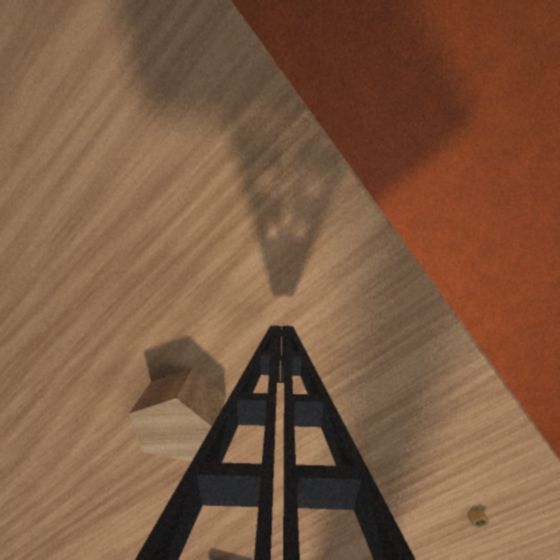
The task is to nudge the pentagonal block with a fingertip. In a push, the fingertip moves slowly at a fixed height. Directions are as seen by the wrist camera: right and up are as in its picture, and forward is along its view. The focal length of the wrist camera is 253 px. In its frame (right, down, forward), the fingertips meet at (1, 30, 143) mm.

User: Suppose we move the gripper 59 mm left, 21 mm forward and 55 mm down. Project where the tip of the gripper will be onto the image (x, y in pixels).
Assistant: (190, 411)

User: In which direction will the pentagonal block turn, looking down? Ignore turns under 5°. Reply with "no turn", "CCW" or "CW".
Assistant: no turn
